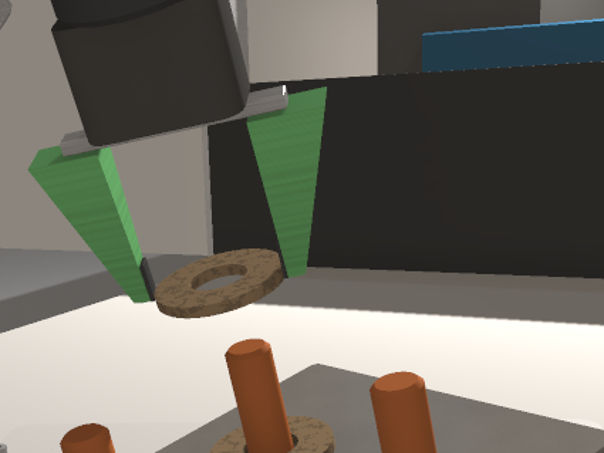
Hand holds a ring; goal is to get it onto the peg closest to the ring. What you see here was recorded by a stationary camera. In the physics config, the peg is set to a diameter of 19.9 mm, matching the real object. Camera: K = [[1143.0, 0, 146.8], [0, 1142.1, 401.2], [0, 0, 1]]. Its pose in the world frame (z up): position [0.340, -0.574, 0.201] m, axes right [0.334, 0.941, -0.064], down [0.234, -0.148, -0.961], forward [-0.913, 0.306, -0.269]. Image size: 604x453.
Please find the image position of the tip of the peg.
(246, 346)

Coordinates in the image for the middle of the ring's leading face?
(221, 288)

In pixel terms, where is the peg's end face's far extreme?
(244, 339)

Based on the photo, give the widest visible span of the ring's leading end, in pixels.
133

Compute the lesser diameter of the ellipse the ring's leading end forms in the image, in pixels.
48

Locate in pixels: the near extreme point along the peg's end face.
(248, 352)

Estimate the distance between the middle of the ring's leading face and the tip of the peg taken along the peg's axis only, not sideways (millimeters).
25.7

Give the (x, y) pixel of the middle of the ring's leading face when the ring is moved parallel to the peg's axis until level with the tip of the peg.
(234, 343)

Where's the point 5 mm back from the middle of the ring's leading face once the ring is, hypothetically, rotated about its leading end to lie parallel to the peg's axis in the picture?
(218, 276)

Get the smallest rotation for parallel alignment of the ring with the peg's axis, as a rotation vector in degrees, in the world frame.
[-3, -2, 0]

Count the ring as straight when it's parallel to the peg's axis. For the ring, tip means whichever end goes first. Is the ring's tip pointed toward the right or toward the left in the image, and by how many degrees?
Toward the right, 2°

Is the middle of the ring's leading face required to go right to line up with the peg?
yes

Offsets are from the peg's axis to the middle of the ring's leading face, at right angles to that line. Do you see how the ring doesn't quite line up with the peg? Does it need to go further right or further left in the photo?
It needs to go further right.

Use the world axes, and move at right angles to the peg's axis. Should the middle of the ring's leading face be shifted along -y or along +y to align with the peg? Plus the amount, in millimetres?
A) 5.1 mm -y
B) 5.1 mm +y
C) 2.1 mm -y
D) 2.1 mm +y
D

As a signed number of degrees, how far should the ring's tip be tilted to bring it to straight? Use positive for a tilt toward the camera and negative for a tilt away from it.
+3°

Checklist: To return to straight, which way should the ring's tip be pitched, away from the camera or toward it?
The tip should be pitched 3° toward the camera.

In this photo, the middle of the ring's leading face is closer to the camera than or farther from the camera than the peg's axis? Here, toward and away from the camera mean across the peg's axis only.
farther

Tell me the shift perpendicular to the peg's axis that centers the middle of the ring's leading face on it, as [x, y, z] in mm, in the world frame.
[7.6, 2.1, 0.0]

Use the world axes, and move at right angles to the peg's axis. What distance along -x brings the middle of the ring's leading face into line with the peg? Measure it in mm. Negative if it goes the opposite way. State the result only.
-7.6

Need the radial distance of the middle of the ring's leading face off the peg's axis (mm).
7.9
